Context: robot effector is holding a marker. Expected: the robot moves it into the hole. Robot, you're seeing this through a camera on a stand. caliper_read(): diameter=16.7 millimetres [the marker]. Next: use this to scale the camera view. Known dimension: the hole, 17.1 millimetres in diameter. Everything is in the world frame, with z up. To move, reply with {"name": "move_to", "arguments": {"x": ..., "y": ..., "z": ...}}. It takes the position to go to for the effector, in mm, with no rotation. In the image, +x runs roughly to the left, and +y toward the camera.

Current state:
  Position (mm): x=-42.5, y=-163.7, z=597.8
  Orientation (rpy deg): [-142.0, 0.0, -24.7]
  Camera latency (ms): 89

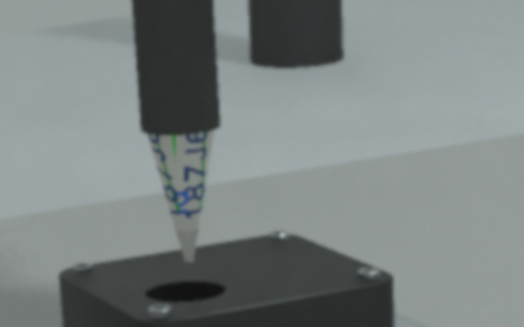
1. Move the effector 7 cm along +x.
{"name": "move_to", "arguments": {"x": 27.5, "y": -163.7, "z": 597.8}}
